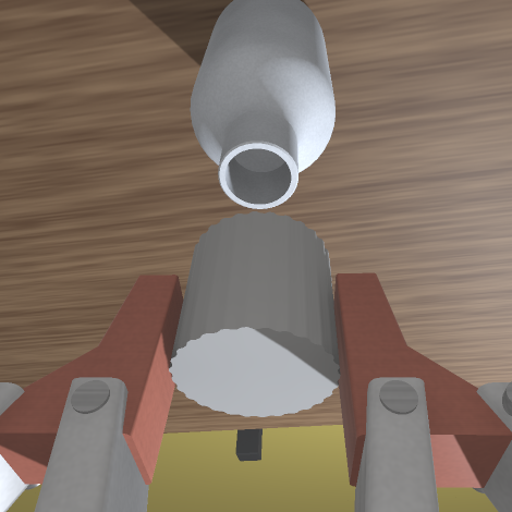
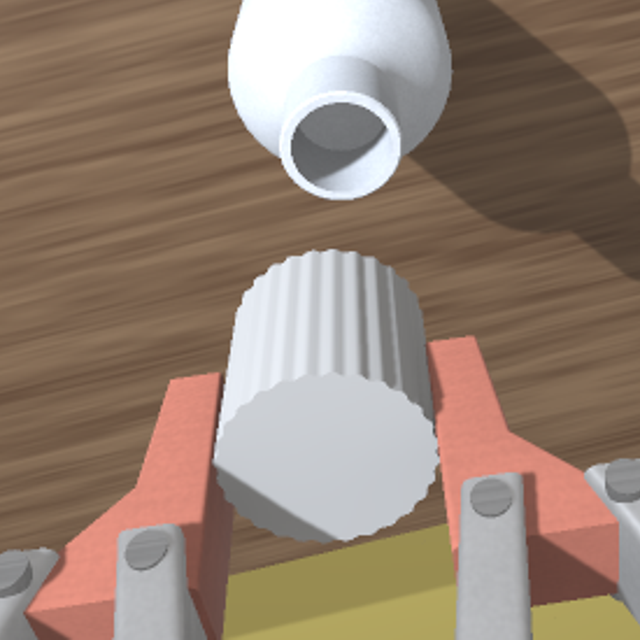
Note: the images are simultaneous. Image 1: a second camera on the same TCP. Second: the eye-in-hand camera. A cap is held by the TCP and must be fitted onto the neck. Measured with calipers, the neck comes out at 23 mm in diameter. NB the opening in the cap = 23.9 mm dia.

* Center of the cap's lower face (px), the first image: (261, 265)
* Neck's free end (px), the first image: (258, 178)
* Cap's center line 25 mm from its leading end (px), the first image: (255, 372)
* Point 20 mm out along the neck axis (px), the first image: (254, 223)
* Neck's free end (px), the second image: (341, 148)
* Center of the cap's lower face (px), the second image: (329, 328)
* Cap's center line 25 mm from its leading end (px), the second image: (328, 455)
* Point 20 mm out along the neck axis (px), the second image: (342, 203)
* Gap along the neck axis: 42.5 mm
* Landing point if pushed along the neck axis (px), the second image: (331, 186)
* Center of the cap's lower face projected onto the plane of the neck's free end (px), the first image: (267, 153)
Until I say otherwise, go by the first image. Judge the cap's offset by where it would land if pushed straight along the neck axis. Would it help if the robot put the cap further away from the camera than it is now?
Yes
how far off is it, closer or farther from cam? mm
closer, 8.0 mm
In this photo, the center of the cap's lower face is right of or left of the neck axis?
Right
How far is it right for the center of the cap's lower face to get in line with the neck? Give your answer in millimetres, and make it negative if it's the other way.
-2.2
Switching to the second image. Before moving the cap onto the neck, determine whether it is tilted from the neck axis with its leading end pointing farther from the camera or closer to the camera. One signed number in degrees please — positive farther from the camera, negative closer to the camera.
0
